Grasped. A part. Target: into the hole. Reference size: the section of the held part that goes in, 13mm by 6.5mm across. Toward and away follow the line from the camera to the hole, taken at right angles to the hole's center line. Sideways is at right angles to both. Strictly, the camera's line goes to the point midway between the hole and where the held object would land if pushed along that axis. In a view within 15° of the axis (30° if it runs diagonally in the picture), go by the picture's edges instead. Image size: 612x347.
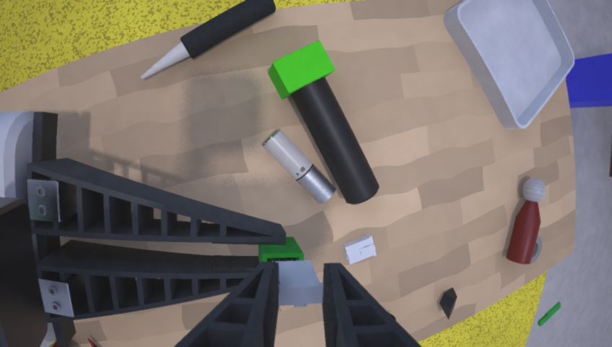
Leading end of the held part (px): (292,268)
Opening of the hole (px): (283,265)
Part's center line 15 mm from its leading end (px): (299,289)
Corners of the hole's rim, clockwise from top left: (266,257), (299,257), (298,272), (266,273)
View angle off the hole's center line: 23°
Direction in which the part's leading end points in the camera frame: [-0.19, -0.19, 0.96]
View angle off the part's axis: 30°
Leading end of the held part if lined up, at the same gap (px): (287,277)
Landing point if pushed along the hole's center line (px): (287,256)
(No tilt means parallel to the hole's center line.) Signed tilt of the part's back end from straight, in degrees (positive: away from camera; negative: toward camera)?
+5°
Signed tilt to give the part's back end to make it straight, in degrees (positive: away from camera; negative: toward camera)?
-5°
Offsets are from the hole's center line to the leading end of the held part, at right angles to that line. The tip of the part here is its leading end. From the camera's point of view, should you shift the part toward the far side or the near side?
The far side
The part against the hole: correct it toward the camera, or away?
away
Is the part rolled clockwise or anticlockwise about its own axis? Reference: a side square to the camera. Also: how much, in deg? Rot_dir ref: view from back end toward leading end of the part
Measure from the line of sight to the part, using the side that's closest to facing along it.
Clockwise, 17°
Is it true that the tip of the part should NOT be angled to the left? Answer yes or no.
no
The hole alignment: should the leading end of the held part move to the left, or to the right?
Left
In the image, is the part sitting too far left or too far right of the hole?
Right
